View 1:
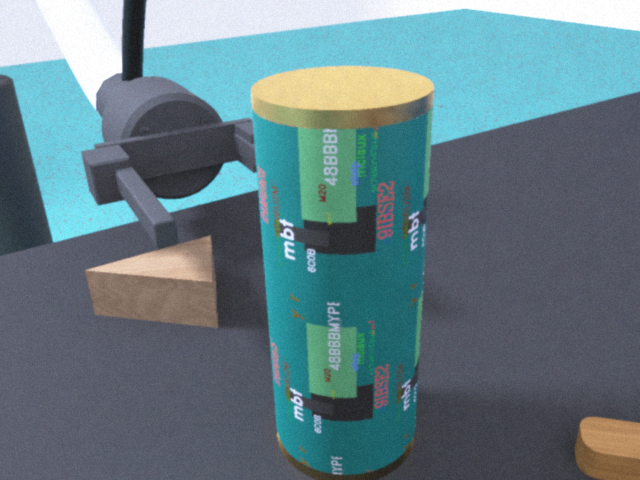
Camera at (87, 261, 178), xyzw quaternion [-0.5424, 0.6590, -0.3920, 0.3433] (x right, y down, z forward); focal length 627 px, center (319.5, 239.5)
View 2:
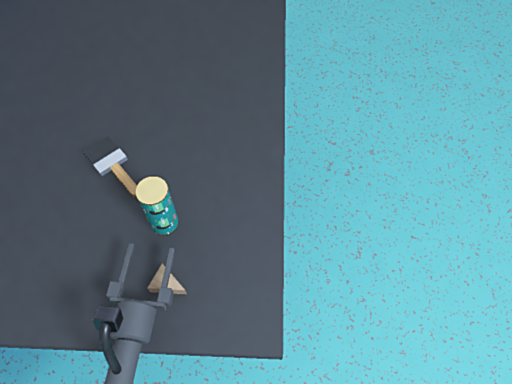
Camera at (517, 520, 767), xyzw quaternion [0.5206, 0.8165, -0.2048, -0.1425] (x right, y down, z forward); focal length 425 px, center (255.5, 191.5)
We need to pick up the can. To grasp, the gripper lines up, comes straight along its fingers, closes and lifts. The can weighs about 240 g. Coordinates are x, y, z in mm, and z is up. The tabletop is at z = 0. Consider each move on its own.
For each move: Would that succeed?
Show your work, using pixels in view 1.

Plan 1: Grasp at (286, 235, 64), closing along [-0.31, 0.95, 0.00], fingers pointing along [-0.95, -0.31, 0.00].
Open fingertips: (223, 290) and (376, 246)
Their height above the table: 64 mm
Way in: clear.
The fingers overlap it by 5 mm from their tips.
They meet a corner or a slope.
That's too steep for friction to hold.
Answer: No

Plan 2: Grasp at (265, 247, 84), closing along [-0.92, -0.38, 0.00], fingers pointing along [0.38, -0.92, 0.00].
Open fingertips: (230, 214) and (326, 291)
Their height above the table: 84 mm
Way in: clear.
The fingers overlap it by 4 mm from their tips.
They meet a corner or a slope.
That's too steep for friction to hold.
Answer: No

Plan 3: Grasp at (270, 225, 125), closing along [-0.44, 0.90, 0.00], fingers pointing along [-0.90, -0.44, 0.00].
Open fingertips: (246, 134) and (412, 95)
Their height above the table: 125 mm
Way in: clear.
The fingers overlap it by 23 mm from their tips.
Width at the pads: 51 mm
Once gripped, the pads press on it about 10° from head-on.
Weight: about 240 g
Center of mass: (344, 282)
The pads can hold that.
Answer: Yes

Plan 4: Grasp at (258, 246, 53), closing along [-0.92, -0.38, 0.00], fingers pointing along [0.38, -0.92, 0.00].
Open fingertips: (243, 296) and (339, 389)
Their height above the table: 53 mm
Way in: clear.
The fingers overlap it by 3 mm from their tips.
They meet a corner or a slope.
That's too steep for friction to hold.
Answer: No
